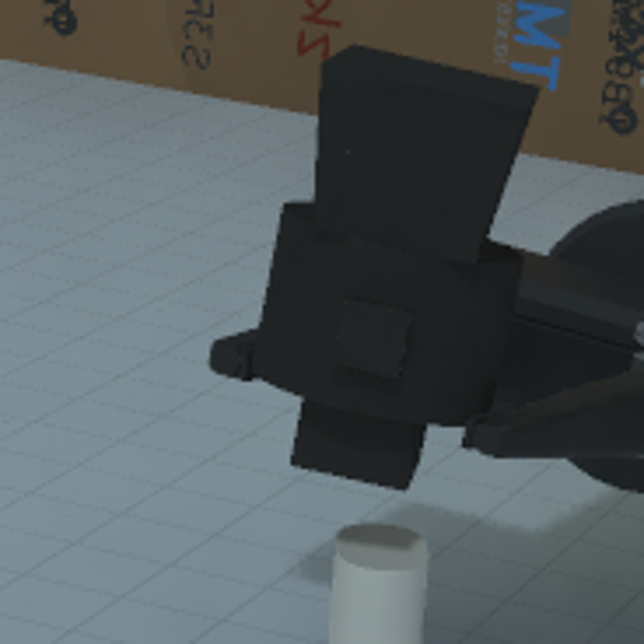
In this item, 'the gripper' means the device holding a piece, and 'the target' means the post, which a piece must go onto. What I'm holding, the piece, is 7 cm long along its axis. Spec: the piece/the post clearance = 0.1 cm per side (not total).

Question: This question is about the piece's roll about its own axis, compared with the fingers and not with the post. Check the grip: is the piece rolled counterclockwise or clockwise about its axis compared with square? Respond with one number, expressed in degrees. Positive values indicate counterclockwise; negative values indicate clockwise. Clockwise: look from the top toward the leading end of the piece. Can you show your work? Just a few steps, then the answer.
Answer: Across its leading end, its midline runs from (298, 450) to (413, 476)
Square in the fingers, that would run from (304, 447) to (408, 479)
So it's rolled about 21° counterclockwise
Final answer: +21
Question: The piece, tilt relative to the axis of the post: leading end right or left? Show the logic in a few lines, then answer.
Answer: Leading end at (355, 463)
50 mm back along its center line: (412, 189)
If it were straight, that would be at (378, 190)
The difference has a component of 33.6 px right
At about 5.67 px/mm, that's 33.6 / 5.67 = 5.9 mm
Its top leans asin(5.9 / 50) = 7° that way, so its leading end points left
Final answer: left
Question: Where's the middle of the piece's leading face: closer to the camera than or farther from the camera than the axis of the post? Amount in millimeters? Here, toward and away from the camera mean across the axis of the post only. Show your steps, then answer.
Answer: Leading end at (355, 463), post at (382, 546)
Gap along the axis ≈ 14.7 mm
Pushed straight on, it lands at (349, 539)
Its miss has a component of 4.3 px farther from the camera
Scale that way ≈ 1.84 px/mm
Offset = 4.3 / 1.84 = 2.3 mm
Final answer: 2.3 mm farther
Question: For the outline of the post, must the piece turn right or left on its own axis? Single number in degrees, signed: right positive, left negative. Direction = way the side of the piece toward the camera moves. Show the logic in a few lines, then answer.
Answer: Across its leading end, its midline runs from (298, 450) to (413, 476)
Matched to the post, that would run from (297, 452) to (413, 474)
So it's rolled about 9° left
Final answer: +9
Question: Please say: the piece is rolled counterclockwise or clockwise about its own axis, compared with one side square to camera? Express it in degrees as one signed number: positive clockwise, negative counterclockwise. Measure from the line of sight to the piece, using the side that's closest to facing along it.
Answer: +3
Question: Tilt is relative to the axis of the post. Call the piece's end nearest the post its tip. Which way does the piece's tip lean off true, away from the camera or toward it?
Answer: Toward
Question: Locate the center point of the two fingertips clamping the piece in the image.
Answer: (353, 398)
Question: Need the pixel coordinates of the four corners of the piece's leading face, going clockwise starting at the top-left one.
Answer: (307, 436), (420, 461), (406, 492), (288, 465)
